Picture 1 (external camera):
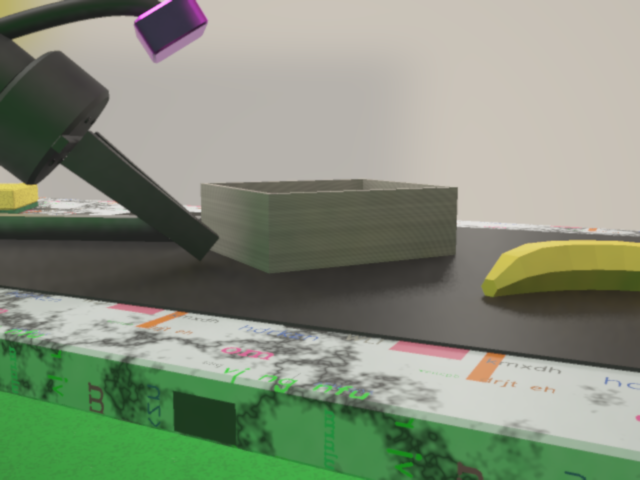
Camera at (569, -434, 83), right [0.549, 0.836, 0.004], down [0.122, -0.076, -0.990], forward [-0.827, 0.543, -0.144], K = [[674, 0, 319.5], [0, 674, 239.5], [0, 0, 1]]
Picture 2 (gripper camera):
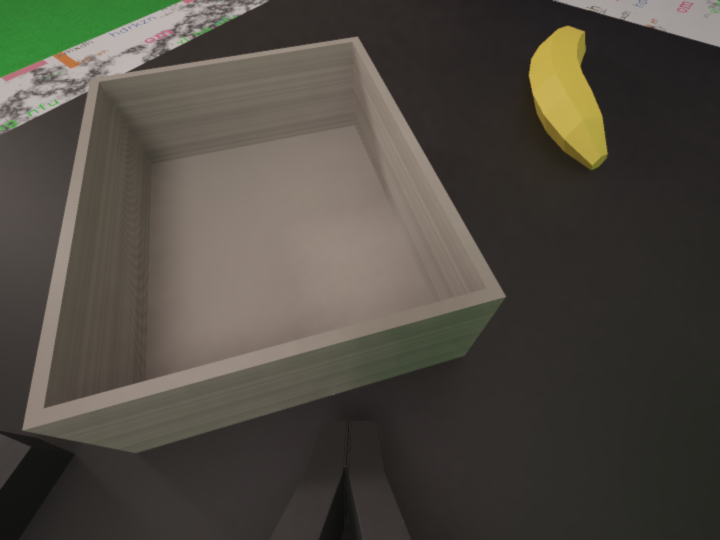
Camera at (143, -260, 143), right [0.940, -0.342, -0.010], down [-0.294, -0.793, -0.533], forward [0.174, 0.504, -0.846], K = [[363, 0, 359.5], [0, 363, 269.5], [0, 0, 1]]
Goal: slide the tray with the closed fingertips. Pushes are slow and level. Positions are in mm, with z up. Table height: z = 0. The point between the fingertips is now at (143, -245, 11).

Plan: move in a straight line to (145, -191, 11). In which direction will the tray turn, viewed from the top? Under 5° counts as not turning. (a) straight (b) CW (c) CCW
a

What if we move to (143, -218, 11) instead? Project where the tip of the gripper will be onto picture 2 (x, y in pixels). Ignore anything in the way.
(325, 370)

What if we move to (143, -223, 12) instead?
(328, 381)

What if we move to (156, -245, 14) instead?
(385, 431)

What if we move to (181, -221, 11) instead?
(422, 343)
